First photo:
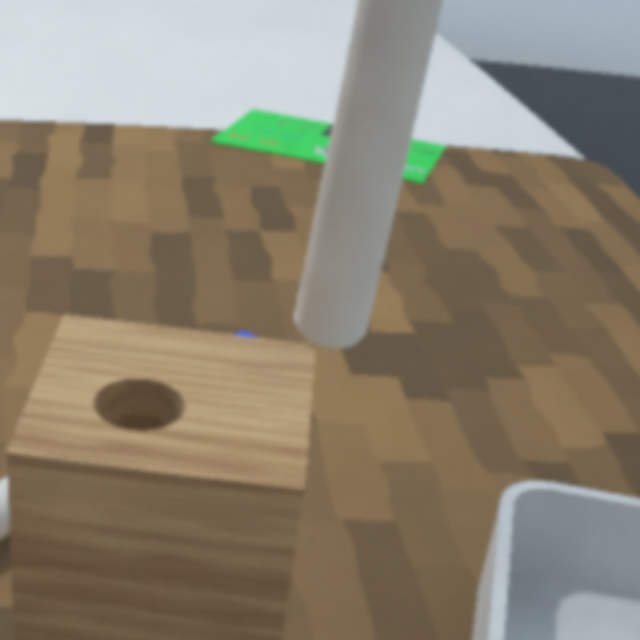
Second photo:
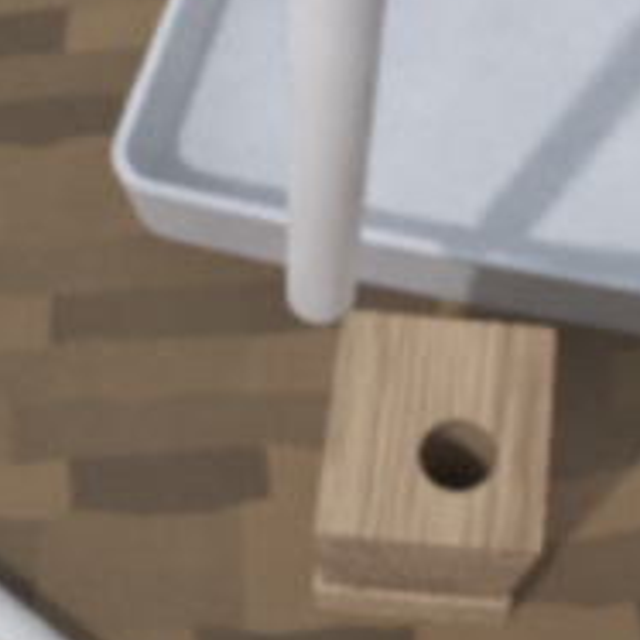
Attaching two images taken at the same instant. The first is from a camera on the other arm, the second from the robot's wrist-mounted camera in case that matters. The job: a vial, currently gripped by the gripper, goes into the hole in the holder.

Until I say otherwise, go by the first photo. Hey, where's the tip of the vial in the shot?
[328, 329]

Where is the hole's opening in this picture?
[139, 403]

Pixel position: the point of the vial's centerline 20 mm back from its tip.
[357, 198]

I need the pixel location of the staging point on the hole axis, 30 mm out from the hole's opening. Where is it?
[150, 174]

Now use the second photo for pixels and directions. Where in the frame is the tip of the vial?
[320, 295]

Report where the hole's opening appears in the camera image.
[457, 455]

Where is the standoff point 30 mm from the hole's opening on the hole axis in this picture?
[475, 395]

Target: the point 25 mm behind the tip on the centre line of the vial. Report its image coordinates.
[325, 217]

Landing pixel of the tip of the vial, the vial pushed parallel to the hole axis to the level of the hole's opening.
[320, 296]

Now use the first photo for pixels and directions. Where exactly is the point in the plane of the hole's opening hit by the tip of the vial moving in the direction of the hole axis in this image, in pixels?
[328, 332]

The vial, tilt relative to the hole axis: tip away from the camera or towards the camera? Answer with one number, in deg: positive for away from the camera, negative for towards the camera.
2

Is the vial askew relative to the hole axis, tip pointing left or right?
Left

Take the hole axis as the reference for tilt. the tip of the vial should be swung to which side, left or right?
right

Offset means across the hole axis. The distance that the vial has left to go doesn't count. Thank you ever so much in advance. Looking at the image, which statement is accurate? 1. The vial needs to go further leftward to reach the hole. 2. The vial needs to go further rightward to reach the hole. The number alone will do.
1

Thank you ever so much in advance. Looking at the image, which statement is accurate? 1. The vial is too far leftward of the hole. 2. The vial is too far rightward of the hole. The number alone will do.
2

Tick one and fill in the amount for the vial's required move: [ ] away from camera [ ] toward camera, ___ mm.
Toward camera, 21.2 mm

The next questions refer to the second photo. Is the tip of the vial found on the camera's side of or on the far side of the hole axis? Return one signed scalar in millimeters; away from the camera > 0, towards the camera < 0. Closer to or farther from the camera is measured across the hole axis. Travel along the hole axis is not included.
22.6

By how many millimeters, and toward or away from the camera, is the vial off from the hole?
22.6 mm away from the camera.
